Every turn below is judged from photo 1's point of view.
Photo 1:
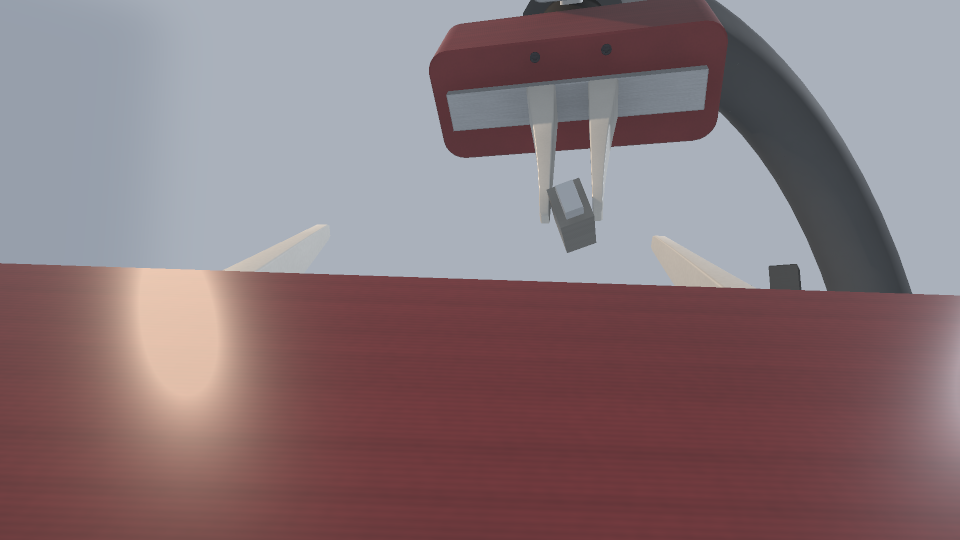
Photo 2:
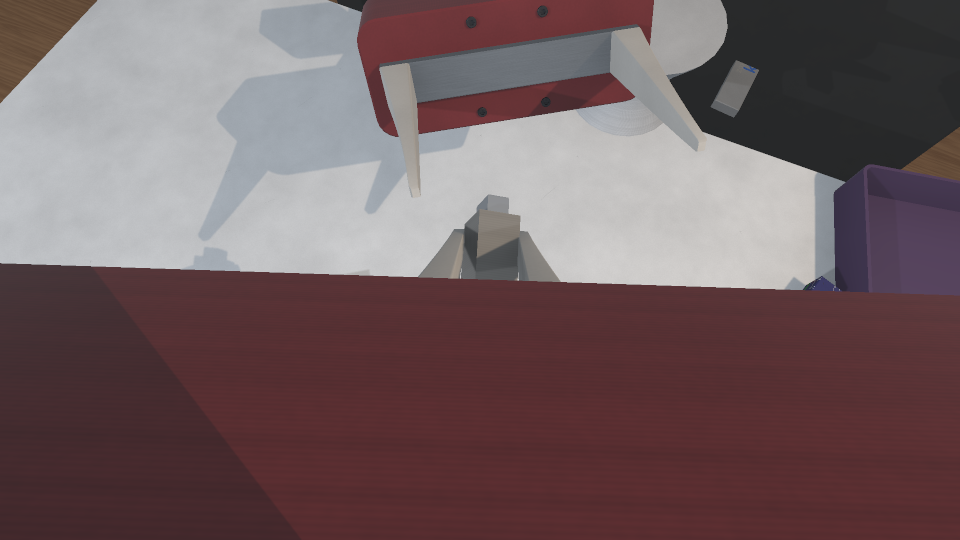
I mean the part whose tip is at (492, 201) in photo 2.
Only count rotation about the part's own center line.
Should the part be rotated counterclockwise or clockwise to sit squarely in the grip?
Clockwise
